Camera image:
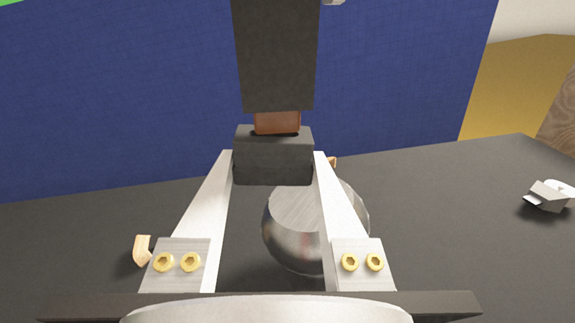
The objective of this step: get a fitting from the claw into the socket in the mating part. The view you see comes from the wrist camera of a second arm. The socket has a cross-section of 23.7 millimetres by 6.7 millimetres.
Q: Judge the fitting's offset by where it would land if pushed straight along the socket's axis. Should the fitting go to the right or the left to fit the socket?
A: It should go to the left.
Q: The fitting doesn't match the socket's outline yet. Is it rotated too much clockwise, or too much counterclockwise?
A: It's rotated too much counterclockwise.
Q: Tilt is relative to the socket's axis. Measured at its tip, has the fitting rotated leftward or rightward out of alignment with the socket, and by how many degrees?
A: Rightward, 3°
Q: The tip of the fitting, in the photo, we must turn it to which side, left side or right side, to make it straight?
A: left
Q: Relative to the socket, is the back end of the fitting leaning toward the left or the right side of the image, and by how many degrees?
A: Toward the left side, 3 degrees
